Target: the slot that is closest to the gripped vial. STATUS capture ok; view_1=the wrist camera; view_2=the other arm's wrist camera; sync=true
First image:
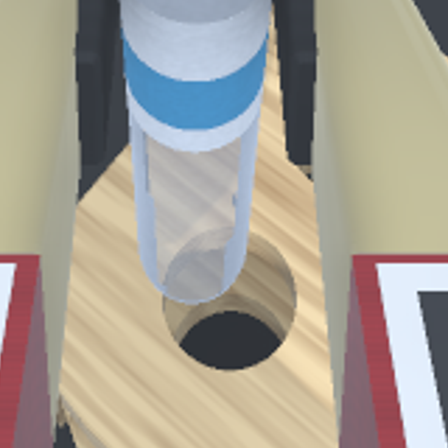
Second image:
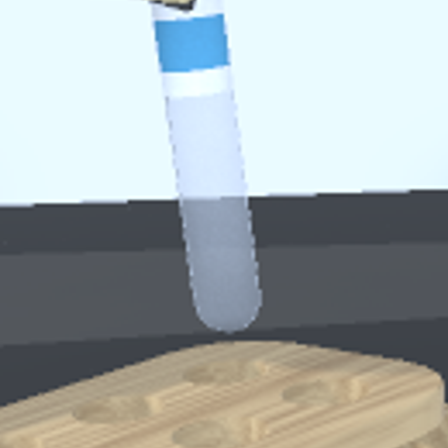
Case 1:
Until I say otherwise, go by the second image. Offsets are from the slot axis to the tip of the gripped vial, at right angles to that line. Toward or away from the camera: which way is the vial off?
Away from the camera
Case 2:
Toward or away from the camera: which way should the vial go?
Toward the camera
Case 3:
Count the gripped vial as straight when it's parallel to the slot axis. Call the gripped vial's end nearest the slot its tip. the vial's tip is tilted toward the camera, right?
no
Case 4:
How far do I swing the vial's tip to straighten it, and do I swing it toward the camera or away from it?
2°, toward the camera
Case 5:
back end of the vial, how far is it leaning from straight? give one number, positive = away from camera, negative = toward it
-2°
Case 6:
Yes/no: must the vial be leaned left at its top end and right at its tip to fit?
no
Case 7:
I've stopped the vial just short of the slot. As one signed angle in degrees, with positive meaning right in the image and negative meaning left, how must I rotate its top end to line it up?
2°
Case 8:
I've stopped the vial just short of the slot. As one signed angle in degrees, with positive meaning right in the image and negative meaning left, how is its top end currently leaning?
-2°
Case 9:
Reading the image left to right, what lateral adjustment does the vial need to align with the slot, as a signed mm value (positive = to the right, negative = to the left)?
-2.0 mm
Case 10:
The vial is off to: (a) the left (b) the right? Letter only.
b
